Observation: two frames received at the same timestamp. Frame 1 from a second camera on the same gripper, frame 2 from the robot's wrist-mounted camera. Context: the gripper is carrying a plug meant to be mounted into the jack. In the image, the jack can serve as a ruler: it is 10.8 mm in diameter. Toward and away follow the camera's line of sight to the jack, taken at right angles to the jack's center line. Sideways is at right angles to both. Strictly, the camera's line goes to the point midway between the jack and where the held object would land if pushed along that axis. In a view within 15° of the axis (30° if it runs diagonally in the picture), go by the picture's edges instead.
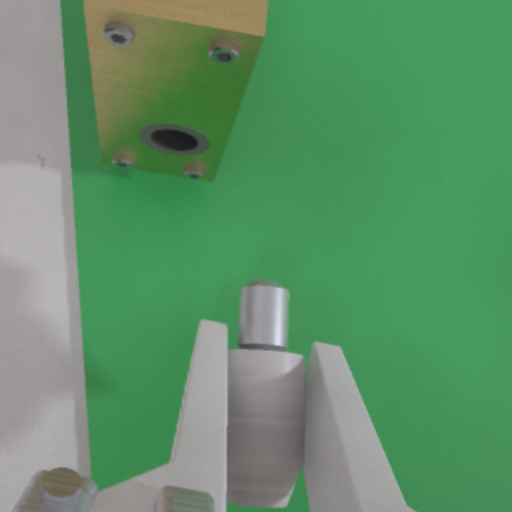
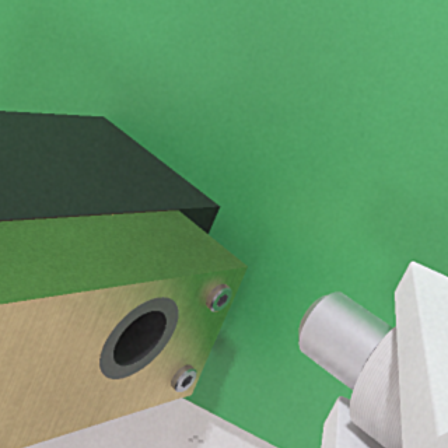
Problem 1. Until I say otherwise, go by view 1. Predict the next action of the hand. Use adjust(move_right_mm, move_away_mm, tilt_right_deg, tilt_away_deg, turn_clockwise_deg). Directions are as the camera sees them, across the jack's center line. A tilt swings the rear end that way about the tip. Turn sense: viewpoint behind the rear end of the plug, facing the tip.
adjust(-22.8, -2.3, -3, 0, 0)
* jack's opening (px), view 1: (174, 140)
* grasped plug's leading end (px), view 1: (264, 283)
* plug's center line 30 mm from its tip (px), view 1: (258, 444)
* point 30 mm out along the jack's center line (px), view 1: (152, 274)
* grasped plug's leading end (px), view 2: (315, 317)
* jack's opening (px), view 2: (140, 338)
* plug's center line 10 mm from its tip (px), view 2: (367, 354)
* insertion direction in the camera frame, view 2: [-0.75, -0.42, 0.52]
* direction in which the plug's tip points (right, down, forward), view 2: [-0.77, -0.37, 0.52]
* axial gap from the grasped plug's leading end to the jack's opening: 28.5 mm
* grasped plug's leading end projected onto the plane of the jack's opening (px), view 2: (192, 218)
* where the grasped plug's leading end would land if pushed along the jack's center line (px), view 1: (275, 157)
